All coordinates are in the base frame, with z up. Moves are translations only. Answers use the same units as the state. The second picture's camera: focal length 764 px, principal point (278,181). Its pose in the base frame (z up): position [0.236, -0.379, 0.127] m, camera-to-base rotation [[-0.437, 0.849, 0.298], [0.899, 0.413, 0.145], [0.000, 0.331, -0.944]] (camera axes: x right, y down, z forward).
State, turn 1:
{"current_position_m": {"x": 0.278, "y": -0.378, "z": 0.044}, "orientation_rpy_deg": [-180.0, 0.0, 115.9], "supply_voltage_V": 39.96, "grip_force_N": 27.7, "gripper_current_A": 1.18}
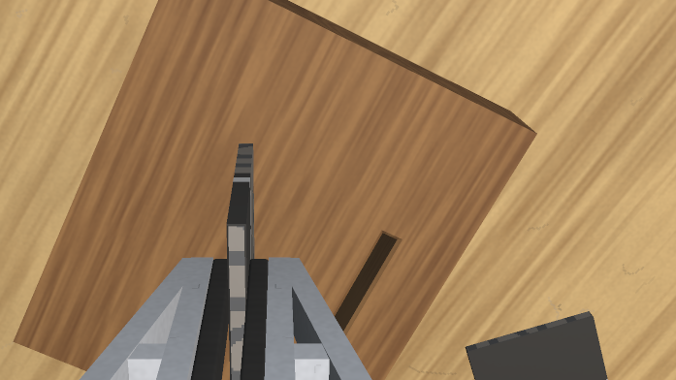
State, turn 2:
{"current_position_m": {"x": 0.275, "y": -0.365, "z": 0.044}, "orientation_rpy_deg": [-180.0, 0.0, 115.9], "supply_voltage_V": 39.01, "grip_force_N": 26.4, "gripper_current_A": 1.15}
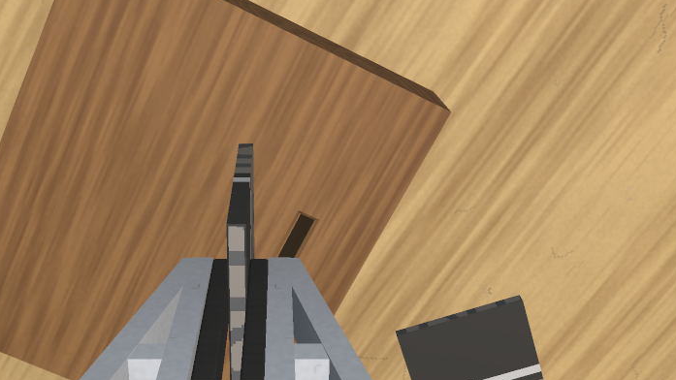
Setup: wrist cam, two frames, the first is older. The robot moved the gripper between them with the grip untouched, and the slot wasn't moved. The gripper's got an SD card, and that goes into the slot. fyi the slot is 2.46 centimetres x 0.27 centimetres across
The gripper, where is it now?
{"x": 0.275, "y": -0.365, "z": 0.044}
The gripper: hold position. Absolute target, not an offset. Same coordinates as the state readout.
{"x": 0.275, "y": -0.365, "z": 0.044}
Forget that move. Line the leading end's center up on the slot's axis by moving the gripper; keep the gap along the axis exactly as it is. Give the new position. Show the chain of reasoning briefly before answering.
Now at {"x": 0.275, "y": -0.365, "z": 0.044}
Move by {"x": 0.010, "y": 0.009, "z": 0.000}
x: 0.275 + 0.010 = 0.285
y: -0.365 + 0.009 = -0.356
z: 0.044 + 0.000 = 0.044
Answer: {"x": 0.285, "y": -0.356, "z": 0.044}
